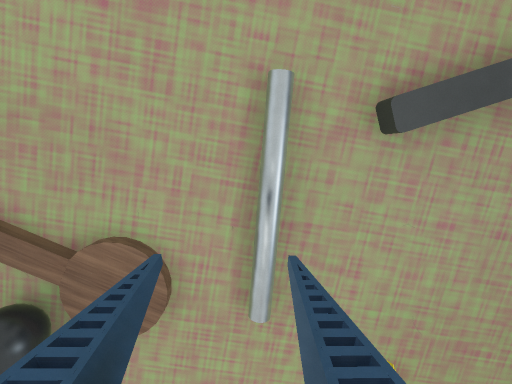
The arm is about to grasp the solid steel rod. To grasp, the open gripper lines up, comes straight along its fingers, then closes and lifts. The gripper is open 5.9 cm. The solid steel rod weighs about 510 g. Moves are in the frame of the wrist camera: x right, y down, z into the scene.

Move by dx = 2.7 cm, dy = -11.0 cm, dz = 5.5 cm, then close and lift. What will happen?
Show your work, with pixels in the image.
Open fingertips: [230, 76] and [316, 79]
Their height above the table: 3.2 cm
Way in: clear.
Between the pads: nothing. They close 1.2 cm short of it.
Answer: The fingers miss it, and close on air.

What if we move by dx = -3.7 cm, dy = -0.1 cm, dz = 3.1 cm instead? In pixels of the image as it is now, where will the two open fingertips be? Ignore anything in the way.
[118, 243] and [218, 244]

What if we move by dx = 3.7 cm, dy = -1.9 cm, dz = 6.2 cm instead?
[246, 209] and [328, 210]
